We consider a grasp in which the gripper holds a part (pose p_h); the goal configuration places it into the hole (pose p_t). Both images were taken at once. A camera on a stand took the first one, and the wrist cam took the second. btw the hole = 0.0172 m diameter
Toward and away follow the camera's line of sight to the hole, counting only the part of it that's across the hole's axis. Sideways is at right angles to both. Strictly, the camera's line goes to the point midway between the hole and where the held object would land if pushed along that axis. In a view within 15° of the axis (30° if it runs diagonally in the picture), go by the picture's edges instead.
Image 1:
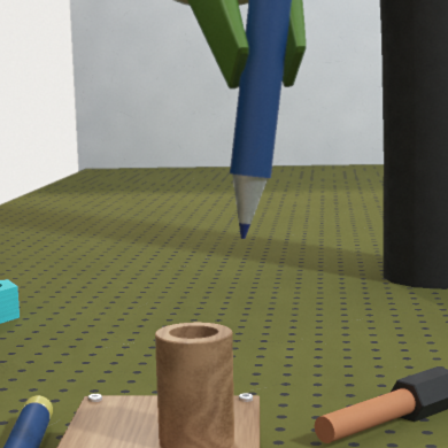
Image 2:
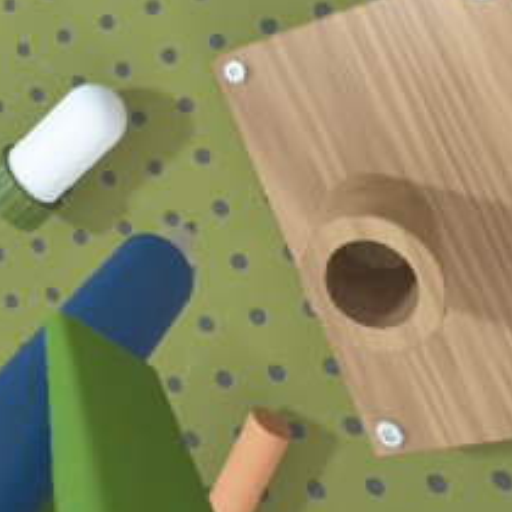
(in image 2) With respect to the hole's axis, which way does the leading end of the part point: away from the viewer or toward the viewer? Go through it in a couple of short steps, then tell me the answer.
If it were straight, the part would be seen about 21° from end-on
It's seen about 30° from end-on
Its tail end leans 30 - 21 = 9° away from the viewer, so its leading end points toward the viewer
=> Toward
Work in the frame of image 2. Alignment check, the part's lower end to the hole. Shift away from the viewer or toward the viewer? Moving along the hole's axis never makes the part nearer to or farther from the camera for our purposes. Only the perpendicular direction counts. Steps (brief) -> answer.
Image 2: leading end at (192, 225), hole at (371, 284)
Image 1: leading end at (243, 238), hole at (193, 331)
Let g be the gap along the axis, d the offset away from image 2's camera, and s the offset to the right in image 2
s ≈ -31.4 mm
In image 2 it looks -1.3 mm out along the axis: 0.32 g + 0.92 d + 0.23 s = -1.3
In image 1 it looks 28.4 mm out along the axis: 0.97 g + 0.17 d + 0.2 s = 28.4
Solving: g = 36.9 mm, d = -6.4 mm
=> Away
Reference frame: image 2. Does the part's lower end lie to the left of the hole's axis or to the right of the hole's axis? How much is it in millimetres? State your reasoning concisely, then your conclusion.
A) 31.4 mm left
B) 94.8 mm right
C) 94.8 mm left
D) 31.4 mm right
Leading end at (192, 225), hole at (371, 284)
Gap along the axis ≈ 36.9 mm
Pushed straight in, it lands at (232, 179)
Its miss has a component of 169.0 px to the left
Scale that way ≈ 5.38 px/mm
Offset = 169.0 / 5.38 = 31.4 mm
=> A
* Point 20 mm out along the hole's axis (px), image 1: (192, 275)
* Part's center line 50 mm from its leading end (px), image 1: (261, 74)
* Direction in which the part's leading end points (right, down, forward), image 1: [-0.10, 0.98, 0.14]
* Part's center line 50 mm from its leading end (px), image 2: (67, 376)
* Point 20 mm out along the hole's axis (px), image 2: (366, 321)
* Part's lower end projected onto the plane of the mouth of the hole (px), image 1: (244, 353)
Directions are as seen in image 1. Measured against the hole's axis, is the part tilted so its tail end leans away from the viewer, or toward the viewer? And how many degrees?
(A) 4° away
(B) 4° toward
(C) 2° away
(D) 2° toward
A
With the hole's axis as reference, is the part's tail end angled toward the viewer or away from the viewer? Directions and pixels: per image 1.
Away
